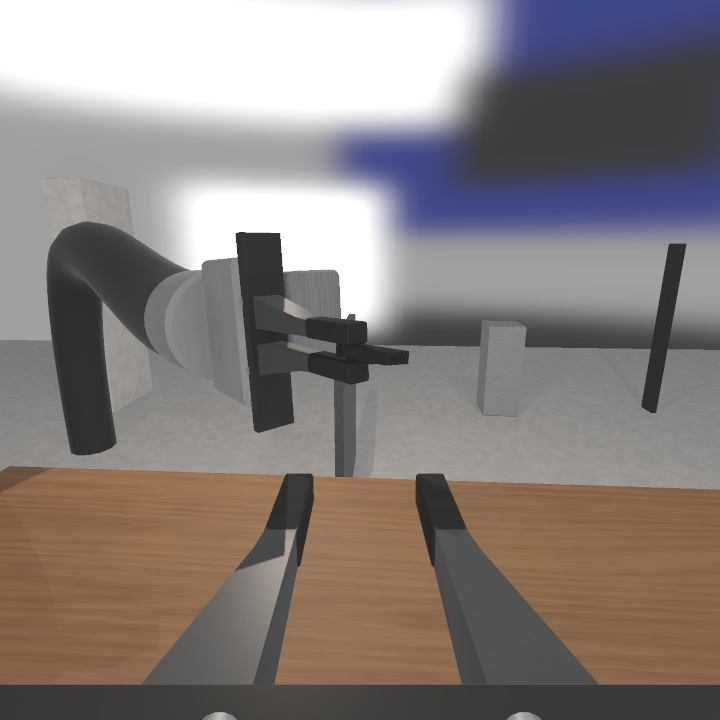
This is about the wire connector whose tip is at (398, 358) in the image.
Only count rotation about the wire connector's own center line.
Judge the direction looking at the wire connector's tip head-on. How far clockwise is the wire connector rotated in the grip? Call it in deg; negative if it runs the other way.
7
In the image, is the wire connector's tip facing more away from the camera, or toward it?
toward
